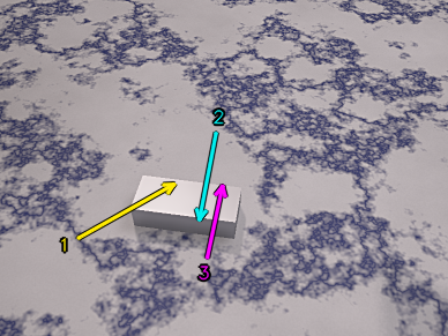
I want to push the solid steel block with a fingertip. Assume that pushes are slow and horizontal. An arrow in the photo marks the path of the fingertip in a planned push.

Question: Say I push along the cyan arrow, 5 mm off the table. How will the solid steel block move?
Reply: It slides, and turns clockwise by about 40° (seen from above).
